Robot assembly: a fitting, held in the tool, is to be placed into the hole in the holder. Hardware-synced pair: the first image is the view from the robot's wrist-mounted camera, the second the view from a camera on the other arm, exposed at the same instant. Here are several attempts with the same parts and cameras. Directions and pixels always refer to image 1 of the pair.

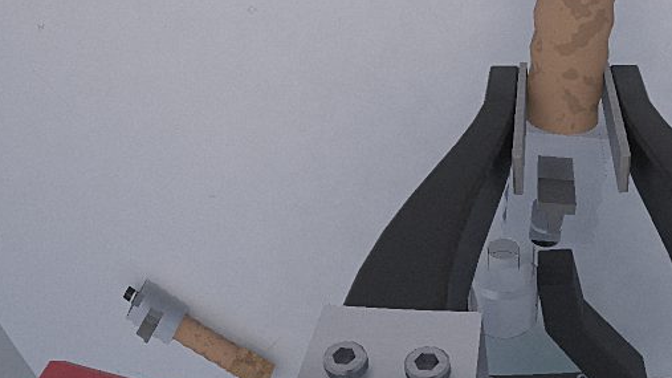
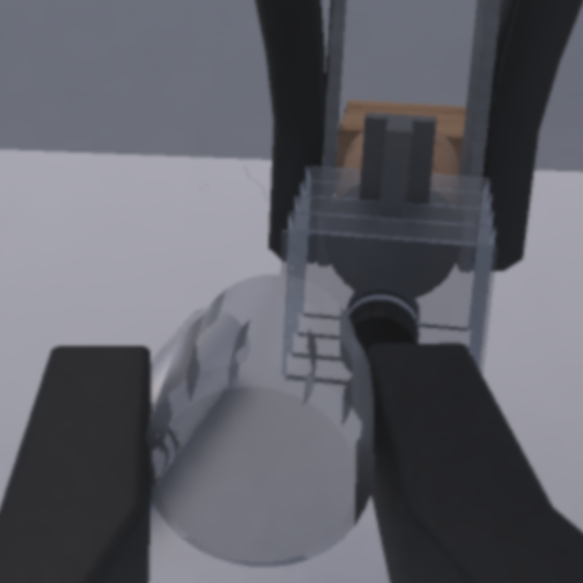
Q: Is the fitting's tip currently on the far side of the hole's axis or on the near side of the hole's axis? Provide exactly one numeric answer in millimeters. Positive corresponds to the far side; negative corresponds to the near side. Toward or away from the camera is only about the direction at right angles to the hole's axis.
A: +1

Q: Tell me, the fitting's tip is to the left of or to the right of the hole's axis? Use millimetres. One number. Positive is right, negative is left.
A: +10
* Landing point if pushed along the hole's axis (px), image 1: (543, 247)

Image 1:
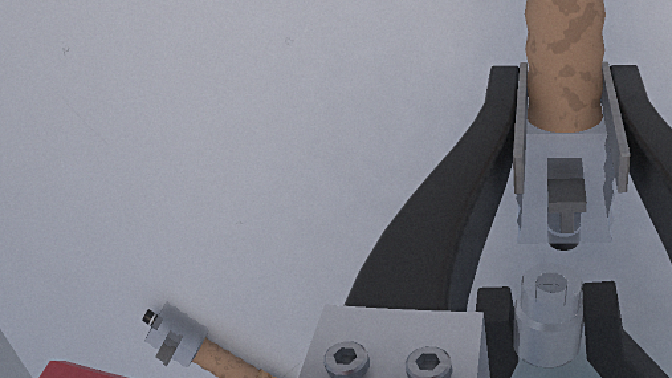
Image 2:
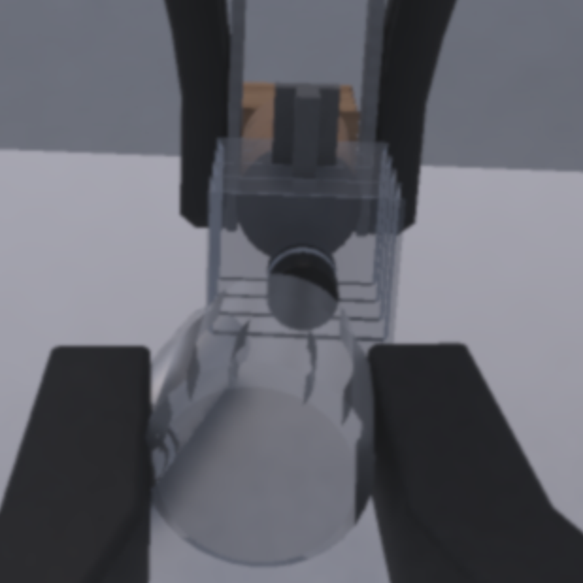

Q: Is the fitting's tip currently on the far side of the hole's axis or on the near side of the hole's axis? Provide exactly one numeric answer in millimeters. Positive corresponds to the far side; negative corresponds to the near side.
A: 0

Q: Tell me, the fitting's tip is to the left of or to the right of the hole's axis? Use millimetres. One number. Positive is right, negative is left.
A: +2
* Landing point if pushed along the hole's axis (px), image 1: (559, 282)

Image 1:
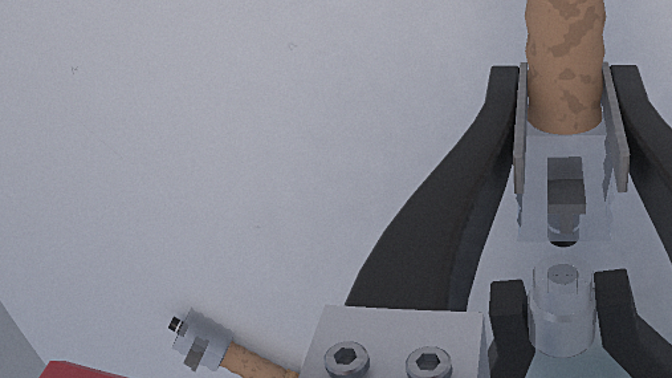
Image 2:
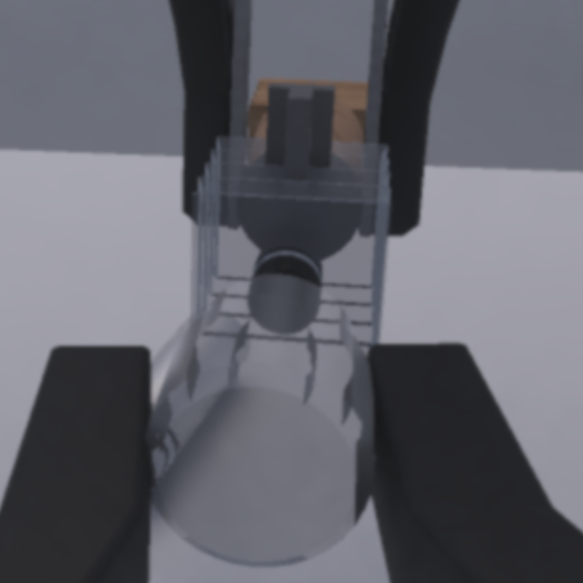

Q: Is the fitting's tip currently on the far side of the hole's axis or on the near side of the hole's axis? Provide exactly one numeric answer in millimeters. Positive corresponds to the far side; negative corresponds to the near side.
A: 0

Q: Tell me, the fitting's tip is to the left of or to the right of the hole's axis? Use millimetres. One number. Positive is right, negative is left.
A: 0
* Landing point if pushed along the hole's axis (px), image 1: (562, 273)

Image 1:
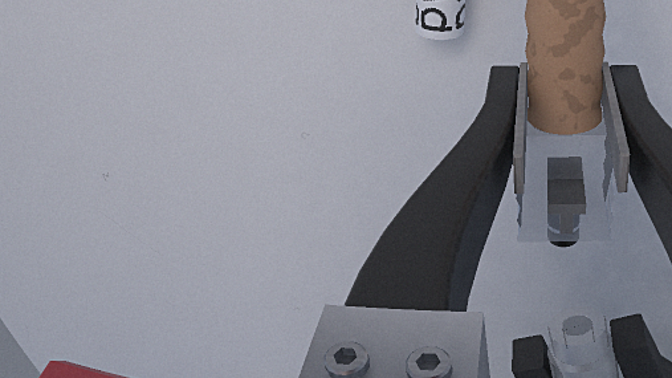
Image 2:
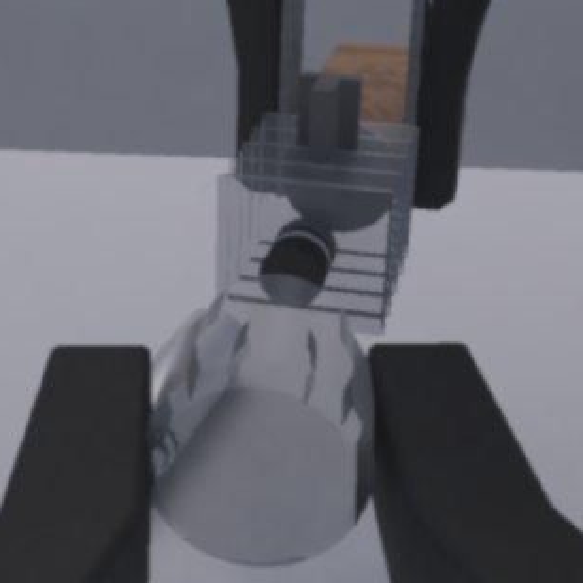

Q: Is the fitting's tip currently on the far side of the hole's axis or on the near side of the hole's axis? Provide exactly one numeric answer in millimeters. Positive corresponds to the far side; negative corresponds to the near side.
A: +3
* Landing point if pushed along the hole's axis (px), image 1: (576, 317)
